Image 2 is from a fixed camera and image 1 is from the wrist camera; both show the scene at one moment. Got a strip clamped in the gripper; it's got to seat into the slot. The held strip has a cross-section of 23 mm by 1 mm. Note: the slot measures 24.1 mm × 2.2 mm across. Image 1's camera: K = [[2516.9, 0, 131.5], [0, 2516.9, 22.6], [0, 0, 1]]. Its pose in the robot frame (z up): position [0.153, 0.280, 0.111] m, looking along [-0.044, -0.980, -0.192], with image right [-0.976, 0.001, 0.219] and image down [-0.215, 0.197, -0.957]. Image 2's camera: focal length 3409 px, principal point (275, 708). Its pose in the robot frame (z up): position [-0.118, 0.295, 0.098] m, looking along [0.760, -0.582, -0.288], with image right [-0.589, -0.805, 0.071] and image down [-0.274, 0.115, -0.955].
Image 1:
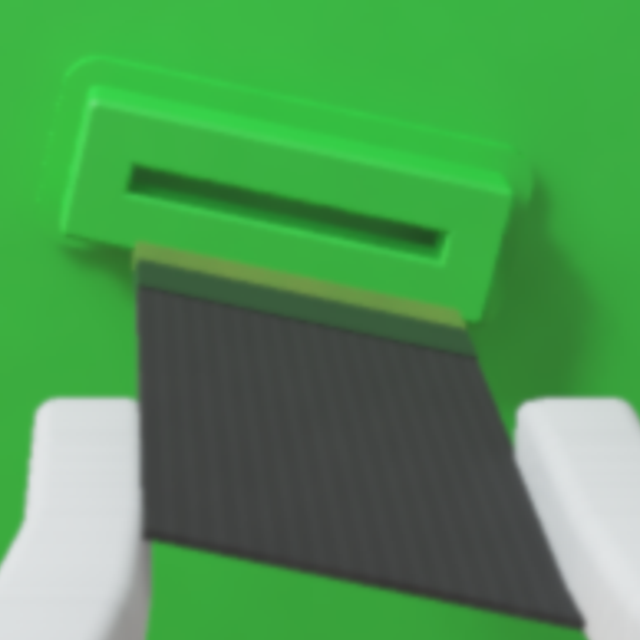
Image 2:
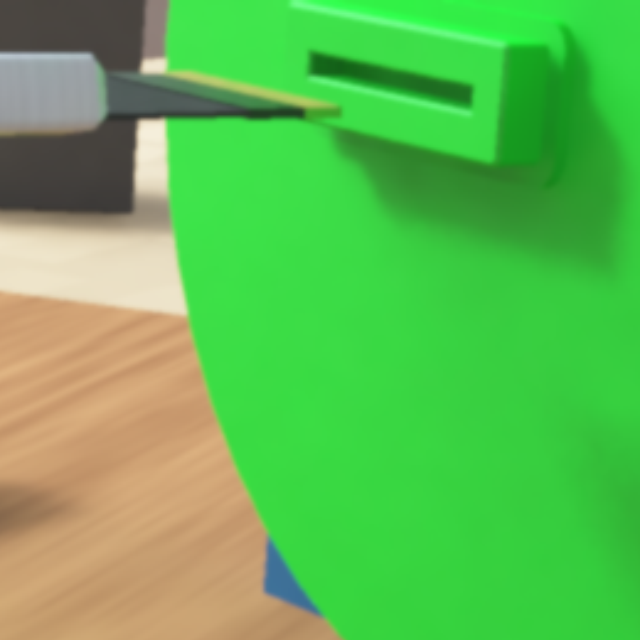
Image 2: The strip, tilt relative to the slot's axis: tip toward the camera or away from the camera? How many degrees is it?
0 degrees

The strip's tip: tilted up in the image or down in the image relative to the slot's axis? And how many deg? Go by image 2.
0 degrees

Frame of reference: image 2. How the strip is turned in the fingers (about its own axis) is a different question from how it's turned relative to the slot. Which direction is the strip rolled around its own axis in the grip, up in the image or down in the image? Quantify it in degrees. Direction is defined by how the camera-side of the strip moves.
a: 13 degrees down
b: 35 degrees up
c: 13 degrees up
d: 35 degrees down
a

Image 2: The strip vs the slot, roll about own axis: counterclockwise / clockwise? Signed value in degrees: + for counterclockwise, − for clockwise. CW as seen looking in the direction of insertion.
0
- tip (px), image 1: (296, 282)
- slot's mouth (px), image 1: (288, 214)
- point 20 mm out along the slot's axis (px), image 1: (306, 295)
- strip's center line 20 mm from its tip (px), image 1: (318, 380)
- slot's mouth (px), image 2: (387, 81)
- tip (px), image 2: (264, 94)
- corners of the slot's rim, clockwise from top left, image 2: (309, 52), (471, 87), (469, 112), (308, 76)
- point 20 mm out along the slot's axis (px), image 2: (209, 83)
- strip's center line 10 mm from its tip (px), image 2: (172, 95)
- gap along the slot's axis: 13.9 mm
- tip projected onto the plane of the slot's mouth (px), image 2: (386, 92)
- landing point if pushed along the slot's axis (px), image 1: (284, 227)

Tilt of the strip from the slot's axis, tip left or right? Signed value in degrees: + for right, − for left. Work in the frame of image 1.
0
